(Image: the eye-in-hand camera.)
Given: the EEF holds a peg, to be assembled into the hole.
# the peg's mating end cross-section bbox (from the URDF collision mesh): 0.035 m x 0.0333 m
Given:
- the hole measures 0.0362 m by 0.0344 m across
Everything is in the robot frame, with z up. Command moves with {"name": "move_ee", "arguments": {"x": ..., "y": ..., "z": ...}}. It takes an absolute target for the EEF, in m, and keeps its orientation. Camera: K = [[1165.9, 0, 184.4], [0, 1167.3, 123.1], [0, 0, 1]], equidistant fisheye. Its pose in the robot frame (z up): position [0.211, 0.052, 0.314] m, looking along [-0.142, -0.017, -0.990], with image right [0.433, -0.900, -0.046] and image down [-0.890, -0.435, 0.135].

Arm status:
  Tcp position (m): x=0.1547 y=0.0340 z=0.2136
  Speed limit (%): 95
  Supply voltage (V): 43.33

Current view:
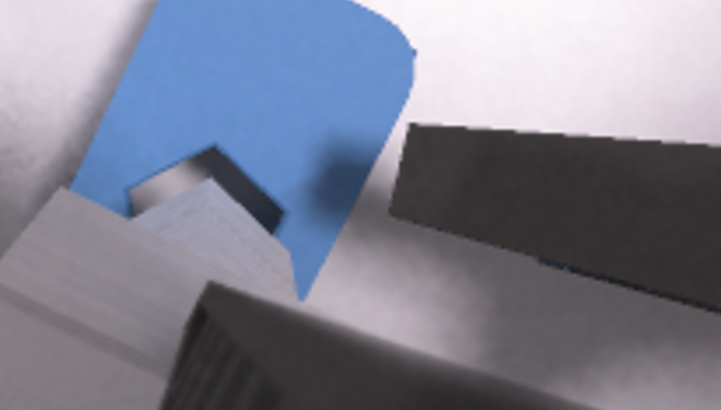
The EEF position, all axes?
x=0.1547 y=0.0340 z=0.2136
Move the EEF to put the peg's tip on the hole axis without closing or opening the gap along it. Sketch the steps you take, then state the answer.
Now at x=0.1547 y=0.0340 z=0.2136
Move by x=-0.0001 y=0.0001 z=0.0000
x: 0.1547 - 0.0001 = 0.1546
y: 0.0340 + 0.0001 = 0.0341
z: 0.2136 + 0.0000 = 0.2136
Answer: {"name": "move_ee", "arguments": {"x": 0.1546, "y": 0.0341, "z": 0.2136}}
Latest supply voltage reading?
43.33 V
